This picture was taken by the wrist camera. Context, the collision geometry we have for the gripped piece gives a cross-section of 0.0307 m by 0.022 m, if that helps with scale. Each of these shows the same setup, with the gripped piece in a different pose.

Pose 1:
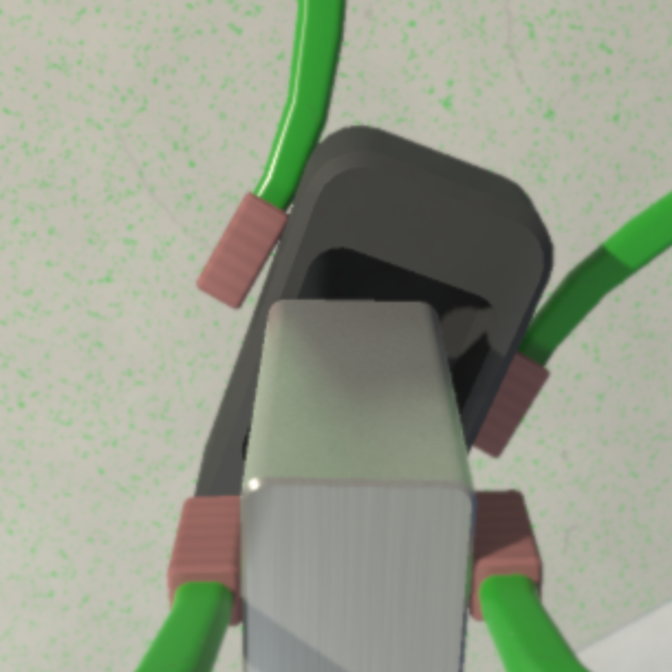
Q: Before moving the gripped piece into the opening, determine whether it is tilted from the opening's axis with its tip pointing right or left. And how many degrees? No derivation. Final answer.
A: 0.0°
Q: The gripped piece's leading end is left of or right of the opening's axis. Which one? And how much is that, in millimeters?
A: 2 mm left
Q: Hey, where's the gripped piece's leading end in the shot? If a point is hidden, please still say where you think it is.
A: (350, 408)

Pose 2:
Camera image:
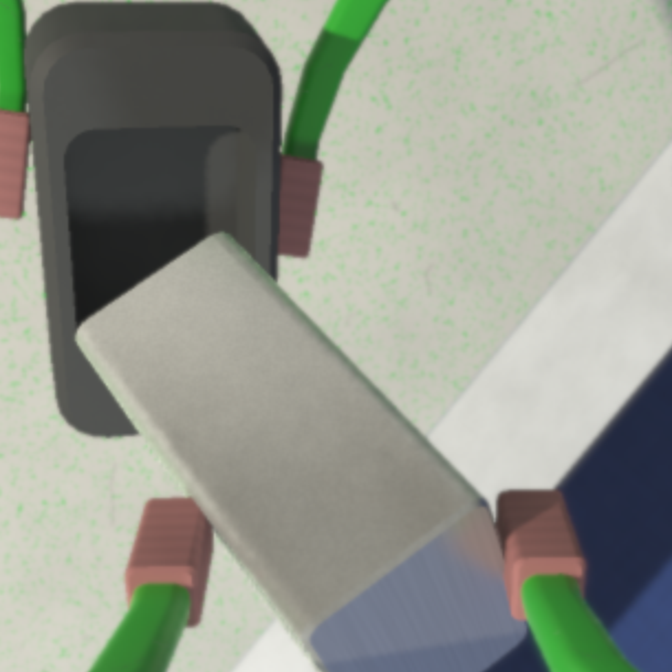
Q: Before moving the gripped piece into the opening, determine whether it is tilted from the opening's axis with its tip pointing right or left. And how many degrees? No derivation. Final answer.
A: 15.9° left
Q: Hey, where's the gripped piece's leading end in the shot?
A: (193, 356)

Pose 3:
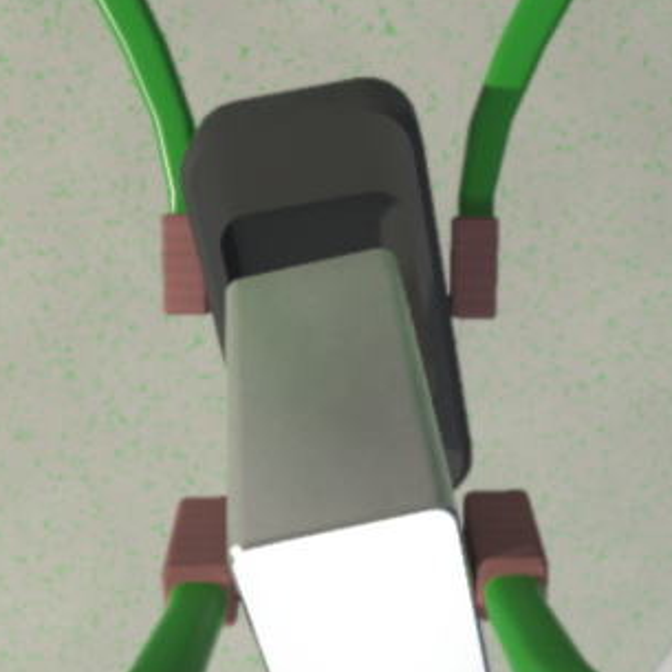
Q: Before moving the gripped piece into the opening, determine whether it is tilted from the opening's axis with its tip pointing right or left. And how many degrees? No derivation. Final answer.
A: 5.1° left
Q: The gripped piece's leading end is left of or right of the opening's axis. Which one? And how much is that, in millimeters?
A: 0 mm
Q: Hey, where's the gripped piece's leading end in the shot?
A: (332, 363)

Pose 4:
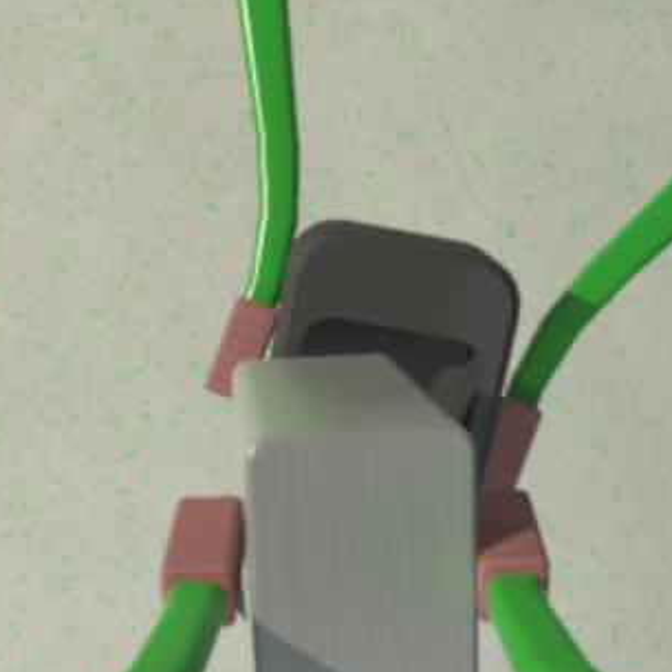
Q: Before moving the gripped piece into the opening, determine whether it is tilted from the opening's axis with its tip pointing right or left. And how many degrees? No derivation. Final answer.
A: 4.6° left
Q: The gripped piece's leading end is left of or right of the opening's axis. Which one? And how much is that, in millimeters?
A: 8 mm left
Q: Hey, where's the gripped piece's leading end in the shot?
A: (318, 468)

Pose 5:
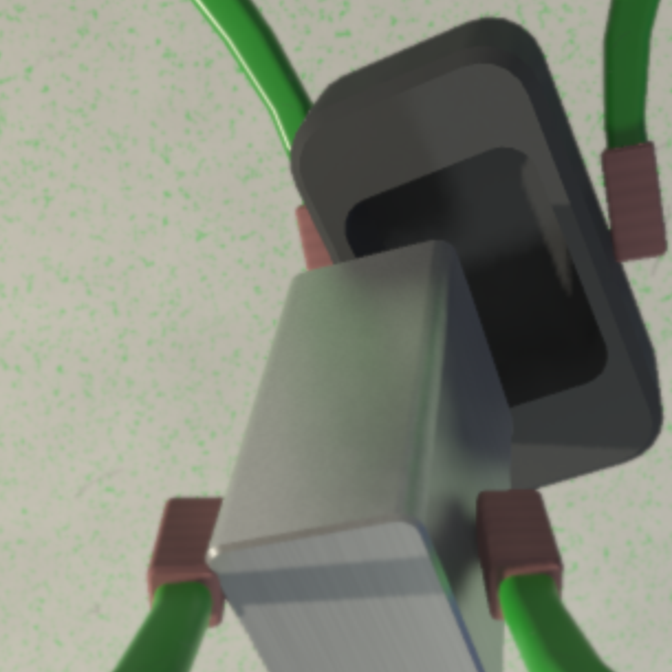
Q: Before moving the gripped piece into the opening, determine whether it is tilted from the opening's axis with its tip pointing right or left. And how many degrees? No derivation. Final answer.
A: 2.8° left
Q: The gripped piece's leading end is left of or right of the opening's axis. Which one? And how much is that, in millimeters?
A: 8 mm left
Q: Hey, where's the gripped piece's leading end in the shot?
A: (404, 353)

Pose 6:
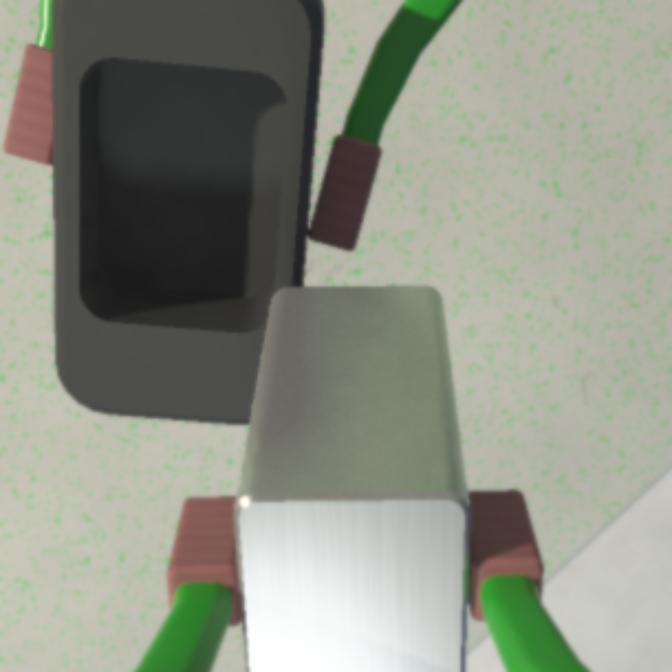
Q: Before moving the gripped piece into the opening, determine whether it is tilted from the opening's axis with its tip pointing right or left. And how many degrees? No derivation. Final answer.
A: 0.6° right
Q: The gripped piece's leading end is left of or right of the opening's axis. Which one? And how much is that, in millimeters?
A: 27 mm right
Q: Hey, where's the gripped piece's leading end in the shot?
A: (358, 392)

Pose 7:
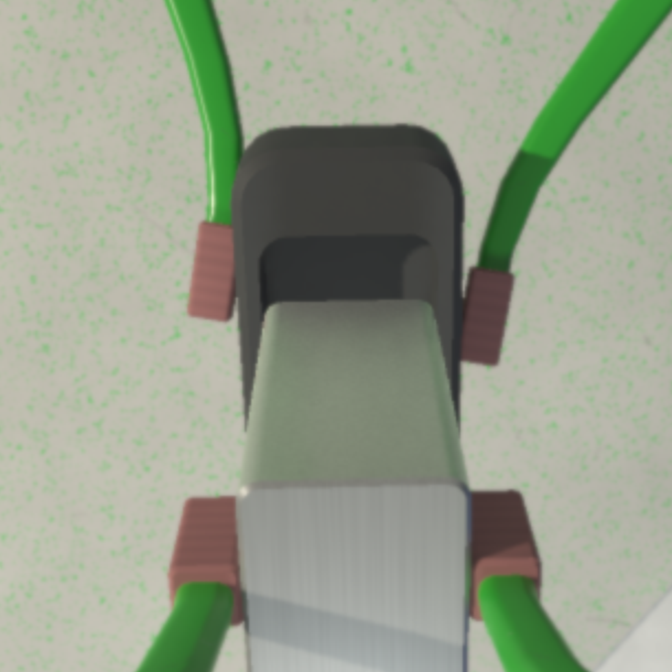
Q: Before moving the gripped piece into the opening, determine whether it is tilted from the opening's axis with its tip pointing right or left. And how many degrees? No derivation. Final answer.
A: 0.0°
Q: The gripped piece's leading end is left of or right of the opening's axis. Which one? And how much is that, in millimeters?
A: 0 mm
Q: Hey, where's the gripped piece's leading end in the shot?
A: (351, 408)

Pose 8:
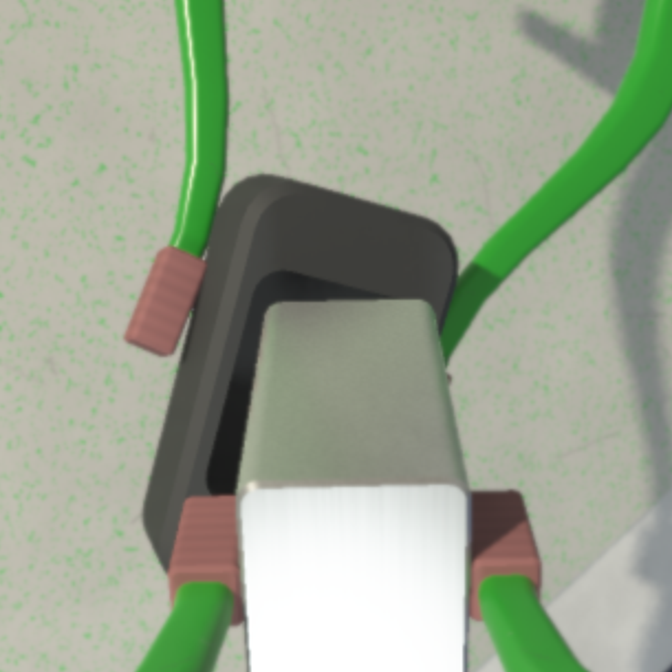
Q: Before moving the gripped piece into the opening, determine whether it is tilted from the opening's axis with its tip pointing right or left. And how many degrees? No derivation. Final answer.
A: 17.3° right
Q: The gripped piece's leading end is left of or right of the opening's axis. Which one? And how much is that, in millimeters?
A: 1 mm right
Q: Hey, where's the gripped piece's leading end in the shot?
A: (351, 408)
